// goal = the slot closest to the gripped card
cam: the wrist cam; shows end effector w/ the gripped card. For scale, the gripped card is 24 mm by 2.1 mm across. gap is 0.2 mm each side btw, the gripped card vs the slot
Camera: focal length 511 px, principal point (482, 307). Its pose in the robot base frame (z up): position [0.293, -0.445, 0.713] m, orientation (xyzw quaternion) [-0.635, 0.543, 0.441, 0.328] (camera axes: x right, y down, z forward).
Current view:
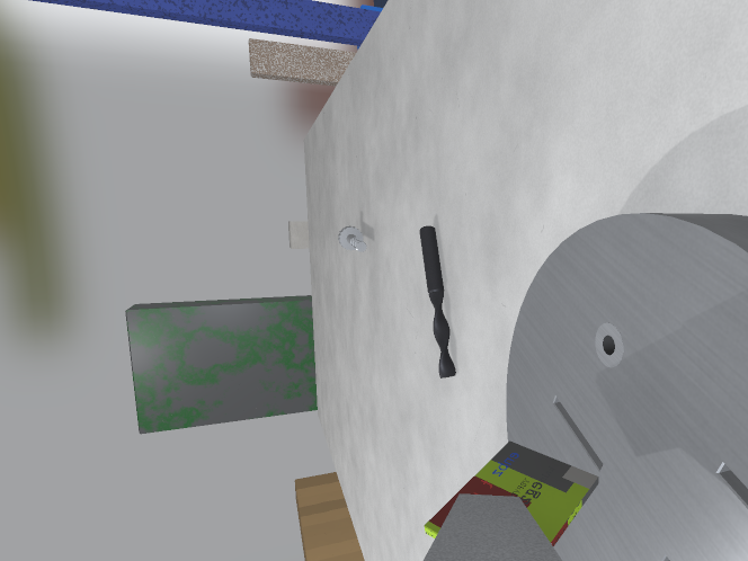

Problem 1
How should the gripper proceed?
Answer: Swing the gripped card's back end 25.8° toward the top of the picture and 18.6° to the far side, pivoting on its leading end. Twist it 16.2° clockwise, as seen from its back end. Move the gripped card 5.8 mm toward the top of the picture and 8.1 mm to the far side. Then push it straight in.

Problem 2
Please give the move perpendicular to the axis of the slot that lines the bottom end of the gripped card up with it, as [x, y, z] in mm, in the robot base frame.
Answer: [0.8, 9.9, 0.0]

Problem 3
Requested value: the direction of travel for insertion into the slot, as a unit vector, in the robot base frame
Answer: [0.00, 0.00, -1.00]

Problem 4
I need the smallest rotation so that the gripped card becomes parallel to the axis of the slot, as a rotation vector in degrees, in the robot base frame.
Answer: [-28, 14, 0]

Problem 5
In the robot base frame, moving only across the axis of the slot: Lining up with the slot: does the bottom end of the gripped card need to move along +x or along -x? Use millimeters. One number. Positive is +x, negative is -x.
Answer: 0.8
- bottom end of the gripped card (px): (552, 460)
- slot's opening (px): (576, 431)
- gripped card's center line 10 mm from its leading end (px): (529, 486)
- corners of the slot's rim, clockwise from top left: (555, 396), (602, 464), (599, 470), (553, 403)
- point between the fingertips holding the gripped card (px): (487, 520)
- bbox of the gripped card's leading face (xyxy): [510, 440, 598, 483]
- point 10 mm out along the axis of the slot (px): (543, 437)
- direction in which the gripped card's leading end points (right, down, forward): [0.60, -0.37, 0.71]
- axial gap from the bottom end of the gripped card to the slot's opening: 13.3 mm
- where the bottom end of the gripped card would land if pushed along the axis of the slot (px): (598, 451)
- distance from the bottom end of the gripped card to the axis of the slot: 10.0 mm
